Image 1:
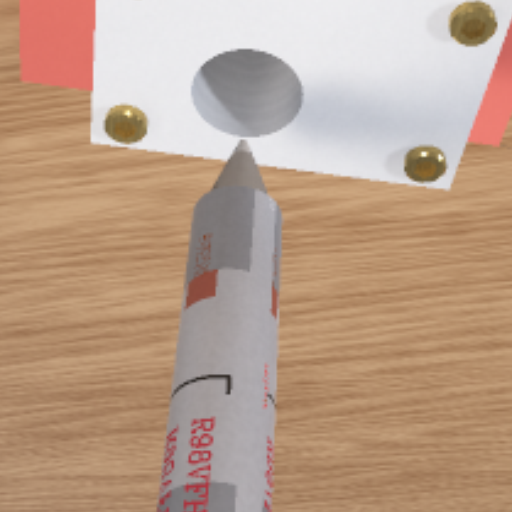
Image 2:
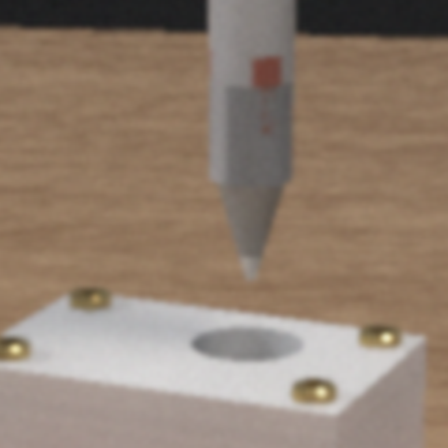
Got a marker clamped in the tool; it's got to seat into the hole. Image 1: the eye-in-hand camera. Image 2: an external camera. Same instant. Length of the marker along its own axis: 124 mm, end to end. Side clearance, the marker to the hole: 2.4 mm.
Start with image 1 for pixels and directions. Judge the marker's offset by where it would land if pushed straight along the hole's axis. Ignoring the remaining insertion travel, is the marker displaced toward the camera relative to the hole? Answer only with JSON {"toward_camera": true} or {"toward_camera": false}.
{"toward_camera": false}
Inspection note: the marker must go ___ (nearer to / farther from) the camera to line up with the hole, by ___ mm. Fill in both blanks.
Nearer to, 1 mm
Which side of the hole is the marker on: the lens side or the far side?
the far side
